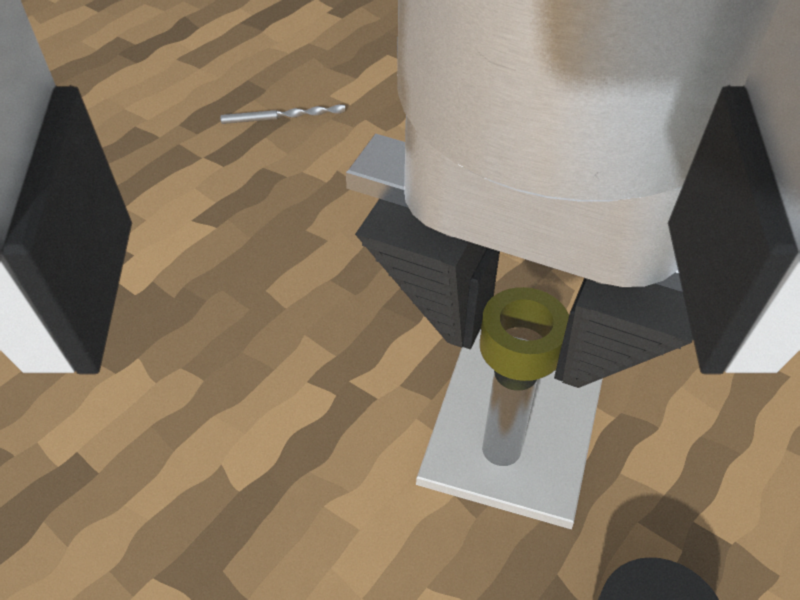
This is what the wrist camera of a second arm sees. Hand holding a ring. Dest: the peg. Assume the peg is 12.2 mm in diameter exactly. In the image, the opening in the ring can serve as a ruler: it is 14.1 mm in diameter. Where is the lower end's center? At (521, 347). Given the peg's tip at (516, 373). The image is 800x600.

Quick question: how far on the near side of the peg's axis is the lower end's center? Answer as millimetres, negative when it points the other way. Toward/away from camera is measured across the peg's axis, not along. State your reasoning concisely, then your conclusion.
Lower end at (521, 347), peg at (516, 373)
Gap along the axis ≈ 10.3 mm
Pushed straight on, it lands at (517, 370)
Its miss has a component of 2.8 px to the far side
Scale that way ≈ 2.8 px/mm
Offset = 2.8 / 2.8 = 1.0 mm
So: -1.0

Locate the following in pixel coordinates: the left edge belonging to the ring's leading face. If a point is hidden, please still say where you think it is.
(479, 339)

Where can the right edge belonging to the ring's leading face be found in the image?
(563, 355)

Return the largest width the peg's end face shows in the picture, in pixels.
44 px

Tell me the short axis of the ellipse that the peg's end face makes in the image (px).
34 px

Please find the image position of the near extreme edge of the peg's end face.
(512, 390)

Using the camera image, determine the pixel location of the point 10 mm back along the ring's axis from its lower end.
(525, 323)

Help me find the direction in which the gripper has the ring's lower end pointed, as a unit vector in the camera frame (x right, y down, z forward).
[-0.01, 0.66, 0.75]

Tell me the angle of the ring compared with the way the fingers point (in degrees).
0 degrees

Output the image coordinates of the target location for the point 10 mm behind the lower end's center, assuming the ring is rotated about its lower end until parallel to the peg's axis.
(526, 323)

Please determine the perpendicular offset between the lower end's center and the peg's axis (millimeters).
1.0 mm
